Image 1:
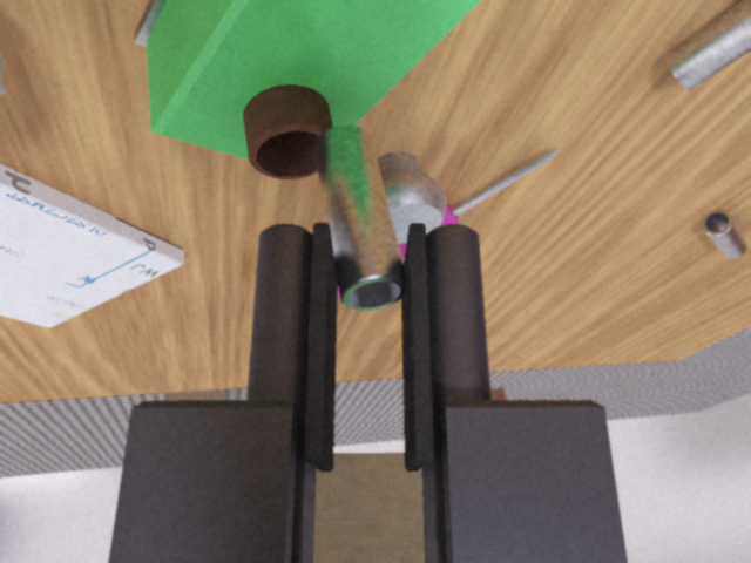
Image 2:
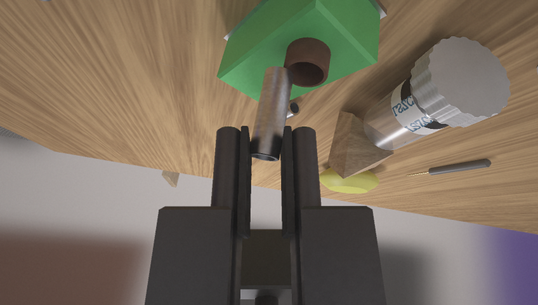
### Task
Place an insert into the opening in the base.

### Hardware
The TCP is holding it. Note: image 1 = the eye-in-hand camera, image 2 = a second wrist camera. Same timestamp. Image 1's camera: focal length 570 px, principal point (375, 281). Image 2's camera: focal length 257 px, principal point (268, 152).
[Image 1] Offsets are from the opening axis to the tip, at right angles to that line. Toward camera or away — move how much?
0.9 mm away from the camera.
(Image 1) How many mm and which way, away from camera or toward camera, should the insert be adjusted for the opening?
0.9 mm away from the camera.
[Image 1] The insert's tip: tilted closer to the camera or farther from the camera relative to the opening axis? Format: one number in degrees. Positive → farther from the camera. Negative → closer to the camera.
7.1
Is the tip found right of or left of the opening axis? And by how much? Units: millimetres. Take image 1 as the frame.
right, 8.7 mm
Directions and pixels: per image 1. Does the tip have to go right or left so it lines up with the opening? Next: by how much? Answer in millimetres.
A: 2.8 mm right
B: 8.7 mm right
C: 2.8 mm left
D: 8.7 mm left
D
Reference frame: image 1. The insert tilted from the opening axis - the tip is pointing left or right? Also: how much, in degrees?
right, 0.3°
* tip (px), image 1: (343, 146)
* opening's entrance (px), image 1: (293, 155)
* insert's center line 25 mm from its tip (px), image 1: (369, 268)
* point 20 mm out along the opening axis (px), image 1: (311, 257)
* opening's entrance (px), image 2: (304, 74)
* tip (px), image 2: (279, 74)
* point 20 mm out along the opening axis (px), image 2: (295, 127)
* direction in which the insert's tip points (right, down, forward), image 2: [0.18, -0.96, 0.21]
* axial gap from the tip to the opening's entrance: 0.8 mm
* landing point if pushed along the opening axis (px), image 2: (279, 72)
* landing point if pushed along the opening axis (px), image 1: (342, 143)
